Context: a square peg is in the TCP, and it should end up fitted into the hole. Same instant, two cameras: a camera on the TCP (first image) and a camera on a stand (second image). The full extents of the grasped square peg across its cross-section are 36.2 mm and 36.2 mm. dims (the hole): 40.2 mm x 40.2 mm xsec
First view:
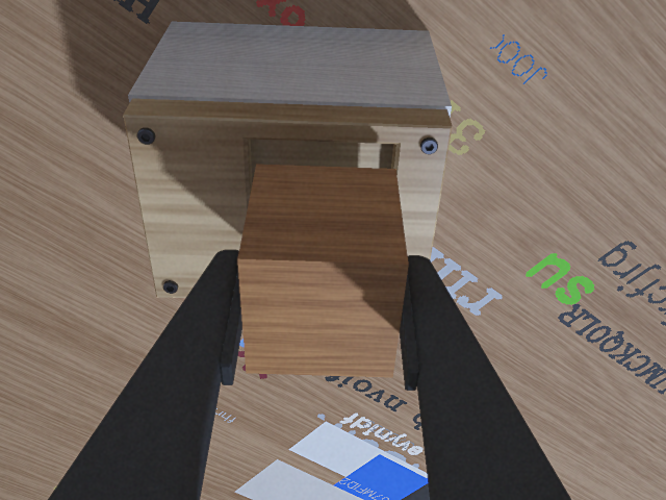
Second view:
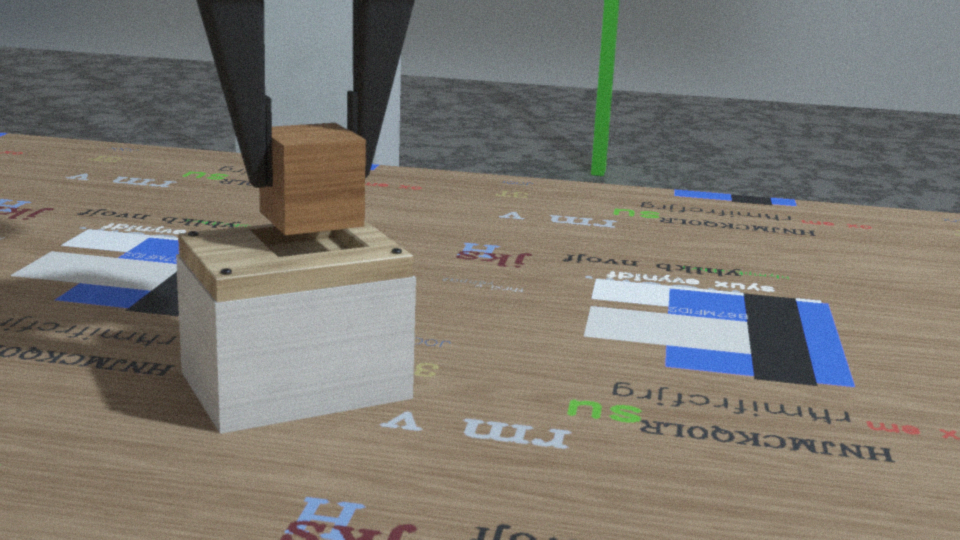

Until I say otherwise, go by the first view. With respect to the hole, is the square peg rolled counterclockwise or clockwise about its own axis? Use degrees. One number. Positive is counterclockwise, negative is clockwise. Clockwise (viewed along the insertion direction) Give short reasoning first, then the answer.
Across its leading end, its midline runs from (258, 221) to (389, 225)
Matched to the hole, that would run from (258, 221) to (389, 225)
So it's rolled about 0°
Final answer: 0
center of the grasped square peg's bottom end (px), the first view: (324, 223)
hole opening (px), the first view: (320, 205)
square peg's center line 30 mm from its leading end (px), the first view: (322, 296)
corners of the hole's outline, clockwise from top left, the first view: (246, 140), (396, 145), (384, 261), (252, 257)
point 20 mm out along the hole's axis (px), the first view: (318, 248)
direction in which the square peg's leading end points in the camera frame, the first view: [0.01, -0.62, 0.78]
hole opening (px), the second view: (308, 237)
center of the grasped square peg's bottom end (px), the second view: (311, 219)
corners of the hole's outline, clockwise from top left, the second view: (251, 229), (335, 220), (367, 246), (279, 256)
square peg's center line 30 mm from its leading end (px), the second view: (311, 153)
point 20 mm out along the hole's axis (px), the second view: (308, 194)
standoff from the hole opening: 8.5 mm
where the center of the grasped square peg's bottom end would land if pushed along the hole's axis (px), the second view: (311, 237)
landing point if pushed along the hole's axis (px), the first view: (325, 205)

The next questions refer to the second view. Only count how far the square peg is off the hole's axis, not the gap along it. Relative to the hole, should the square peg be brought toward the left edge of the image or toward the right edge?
It should be brought toward the left edge.

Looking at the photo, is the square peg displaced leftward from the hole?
No
